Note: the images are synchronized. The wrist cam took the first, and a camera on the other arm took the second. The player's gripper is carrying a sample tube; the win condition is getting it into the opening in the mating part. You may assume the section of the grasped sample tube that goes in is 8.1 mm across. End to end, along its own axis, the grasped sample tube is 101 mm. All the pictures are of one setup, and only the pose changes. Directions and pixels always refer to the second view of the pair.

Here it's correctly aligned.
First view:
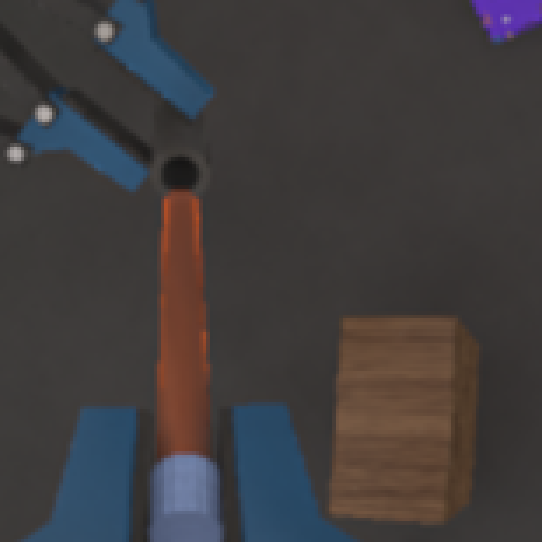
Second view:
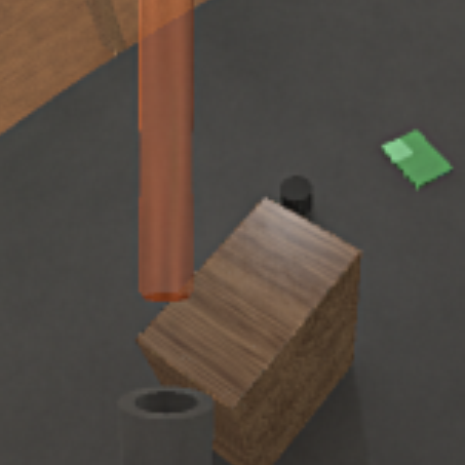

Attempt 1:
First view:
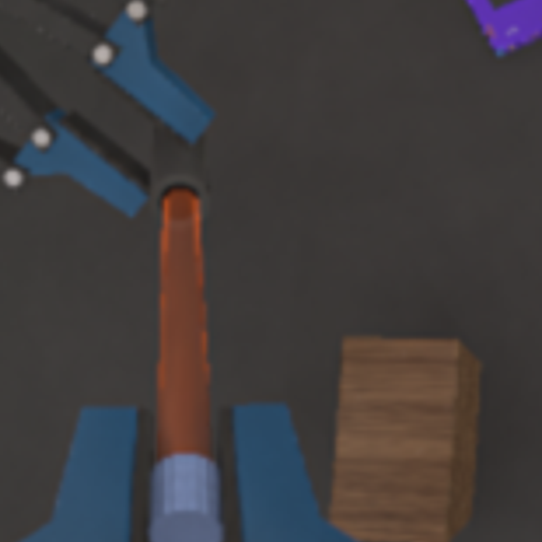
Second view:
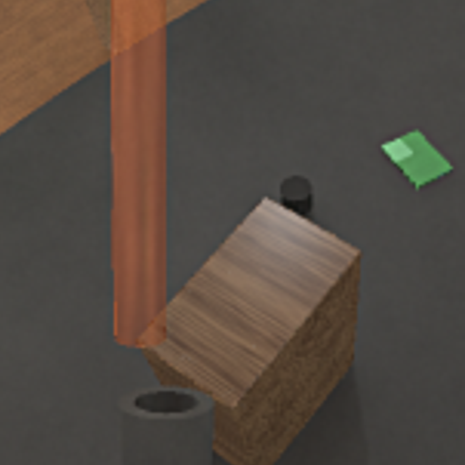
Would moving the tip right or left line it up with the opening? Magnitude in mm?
4.0 mm right
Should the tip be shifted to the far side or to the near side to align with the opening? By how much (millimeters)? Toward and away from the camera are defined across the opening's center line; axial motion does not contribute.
2.7 mm to the far side
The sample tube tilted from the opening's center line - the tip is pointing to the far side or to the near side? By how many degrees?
0 degrees
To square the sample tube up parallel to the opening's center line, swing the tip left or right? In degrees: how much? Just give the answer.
0 degrees
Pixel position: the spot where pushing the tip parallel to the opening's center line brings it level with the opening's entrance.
[141, 407]
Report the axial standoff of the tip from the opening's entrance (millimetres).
11.0

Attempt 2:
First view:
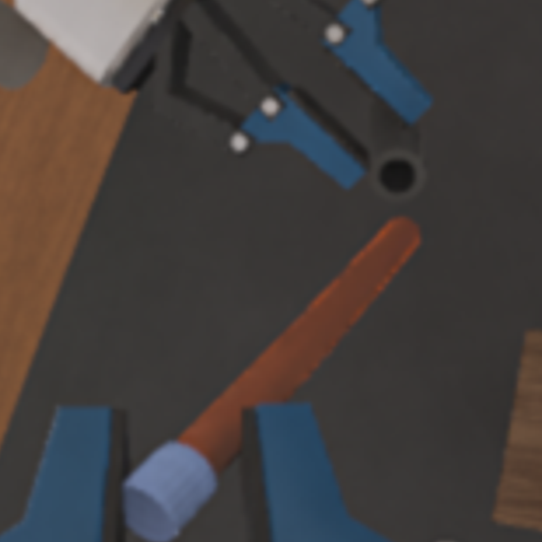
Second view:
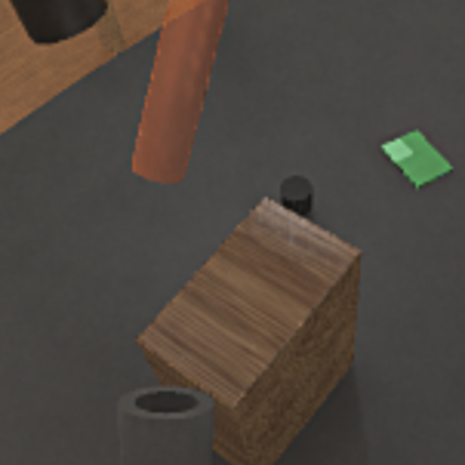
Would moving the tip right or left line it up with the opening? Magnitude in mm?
1.3 mm right
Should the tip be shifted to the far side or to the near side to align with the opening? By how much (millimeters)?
0.4 mm to the far side
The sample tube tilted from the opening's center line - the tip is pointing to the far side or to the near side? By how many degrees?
18 degrees to the far side
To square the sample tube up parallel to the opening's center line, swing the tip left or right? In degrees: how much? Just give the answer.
12 degrees right
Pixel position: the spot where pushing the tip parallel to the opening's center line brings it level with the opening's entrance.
[158, 402]
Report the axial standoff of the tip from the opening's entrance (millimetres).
36.5
